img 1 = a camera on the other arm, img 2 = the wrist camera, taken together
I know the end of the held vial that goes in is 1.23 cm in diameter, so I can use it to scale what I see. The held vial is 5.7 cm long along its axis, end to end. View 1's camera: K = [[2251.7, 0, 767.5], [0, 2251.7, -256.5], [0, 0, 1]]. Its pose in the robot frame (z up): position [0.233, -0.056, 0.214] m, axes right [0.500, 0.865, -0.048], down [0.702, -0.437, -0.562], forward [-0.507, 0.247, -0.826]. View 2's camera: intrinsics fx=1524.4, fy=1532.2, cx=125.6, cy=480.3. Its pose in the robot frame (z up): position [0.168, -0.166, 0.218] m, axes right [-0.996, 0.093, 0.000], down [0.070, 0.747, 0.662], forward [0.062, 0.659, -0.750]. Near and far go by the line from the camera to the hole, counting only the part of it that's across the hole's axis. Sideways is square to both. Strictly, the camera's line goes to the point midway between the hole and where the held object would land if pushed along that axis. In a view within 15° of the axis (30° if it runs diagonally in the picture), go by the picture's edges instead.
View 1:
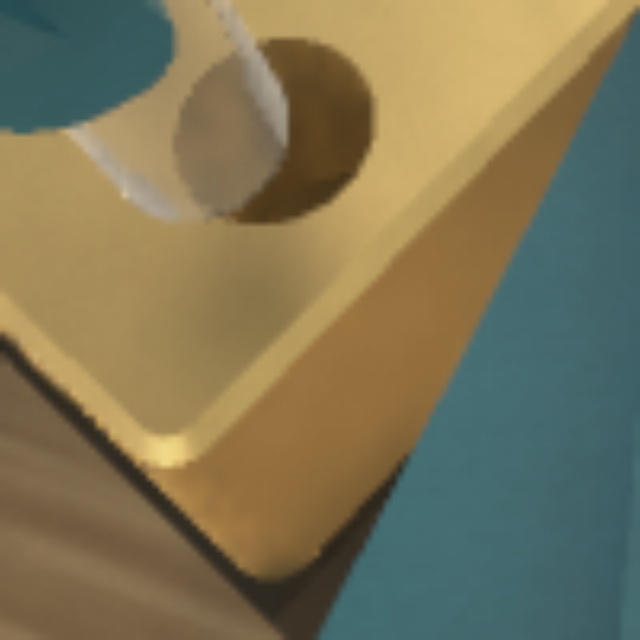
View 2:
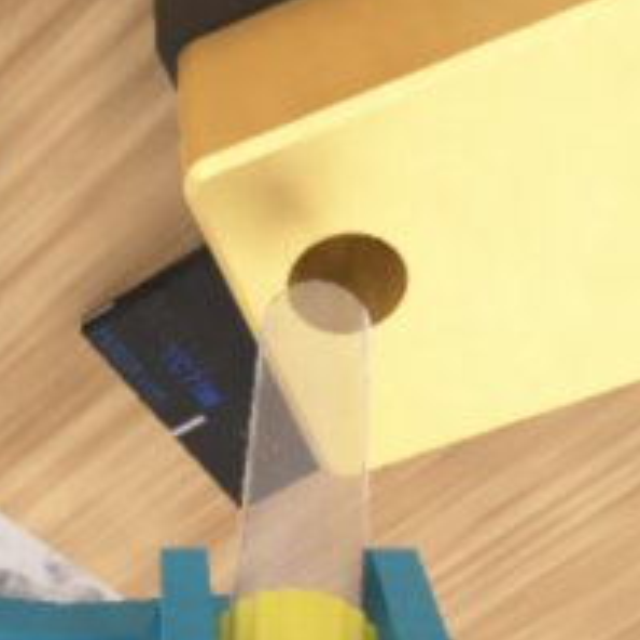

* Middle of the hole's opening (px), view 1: [274, 129]
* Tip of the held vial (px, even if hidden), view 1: [200, 136]
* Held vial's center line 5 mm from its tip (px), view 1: [183, 113]
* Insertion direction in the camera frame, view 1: [0.05, 0.56, 0.83]
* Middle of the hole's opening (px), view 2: [347, 284]
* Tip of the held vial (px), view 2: [315, 322]
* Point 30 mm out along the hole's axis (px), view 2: [377, 443]
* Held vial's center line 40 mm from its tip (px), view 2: [300, 567]
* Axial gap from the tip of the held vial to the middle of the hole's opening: 13 mm
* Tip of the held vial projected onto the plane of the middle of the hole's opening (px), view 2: [305, 258]
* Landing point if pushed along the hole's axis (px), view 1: [247, 212]
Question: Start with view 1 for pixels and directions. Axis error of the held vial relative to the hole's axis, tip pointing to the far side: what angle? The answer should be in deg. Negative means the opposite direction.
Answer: 7
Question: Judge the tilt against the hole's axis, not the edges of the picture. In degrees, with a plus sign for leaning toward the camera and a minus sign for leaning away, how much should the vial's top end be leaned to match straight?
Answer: -7°
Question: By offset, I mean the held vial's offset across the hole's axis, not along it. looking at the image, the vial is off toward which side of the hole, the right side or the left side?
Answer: the left side
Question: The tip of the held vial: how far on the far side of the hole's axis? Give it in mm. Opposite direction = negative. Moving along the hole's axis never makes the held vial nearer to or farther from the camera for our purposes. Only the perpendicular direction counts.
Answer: -5
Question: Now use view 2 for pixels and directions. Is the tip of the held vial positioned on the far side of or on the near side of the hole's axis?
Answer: Near side
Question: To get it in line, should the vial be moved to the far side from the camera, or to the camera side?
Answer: To the far side from the camera, 5 mm.
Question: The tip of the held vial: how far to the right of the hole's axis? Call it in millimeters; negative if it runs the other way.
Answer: -4
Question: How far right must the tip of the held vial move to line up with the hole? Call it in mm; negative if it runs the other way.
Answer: 4
